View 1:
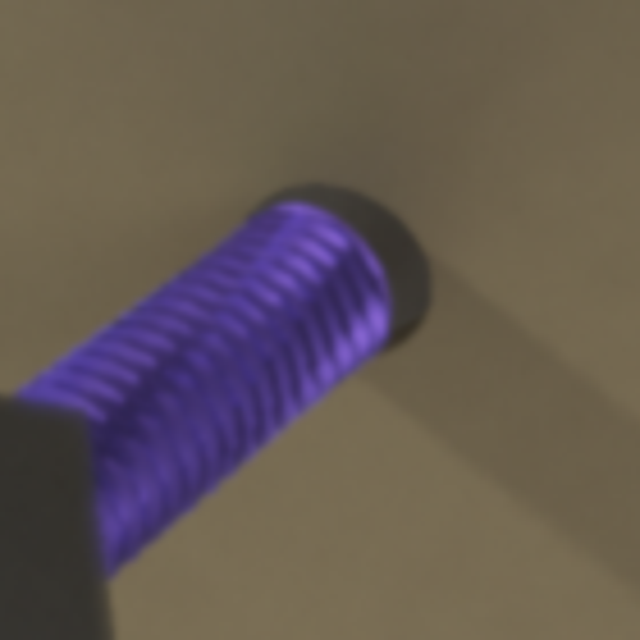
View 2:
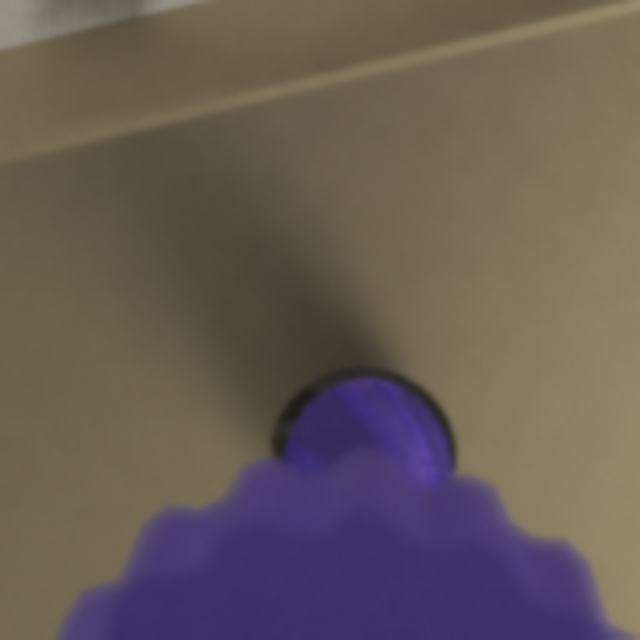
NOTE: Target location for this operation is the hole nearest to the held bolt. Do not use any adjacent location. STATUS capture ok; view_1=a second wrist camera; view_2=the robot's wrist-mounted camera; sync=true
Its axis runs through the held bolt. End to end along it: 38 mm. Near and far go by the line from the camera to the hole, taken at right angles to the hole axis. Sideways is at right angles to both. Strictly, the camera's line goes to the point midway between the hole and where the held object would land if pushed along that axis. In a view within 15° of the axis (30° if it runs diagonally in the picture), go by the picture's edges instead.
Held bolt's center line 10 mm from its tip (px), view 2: [362, 537]
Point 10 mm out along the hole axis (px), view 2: [366, 596]
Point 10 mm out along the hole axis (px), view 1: [257, 406]
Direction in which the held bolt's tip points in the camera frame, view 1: [0.57, -0.52, 0.64]
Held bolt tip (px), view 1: [319, 282]
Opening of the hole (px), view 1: [333, 273]

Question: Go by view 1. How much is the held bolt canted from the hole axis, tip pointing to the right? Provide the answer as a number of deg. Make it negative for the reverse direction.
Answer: 15
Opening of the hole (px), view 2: [363, 457]
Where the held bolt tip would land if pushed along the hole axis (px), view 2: [366, 450]
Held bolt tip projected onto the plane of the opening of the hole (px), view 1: [327, 268]
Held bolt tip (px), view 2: [366, 465]

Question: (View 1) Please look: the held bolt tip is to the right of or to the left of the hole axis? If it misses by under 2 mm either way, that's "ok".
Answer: ok
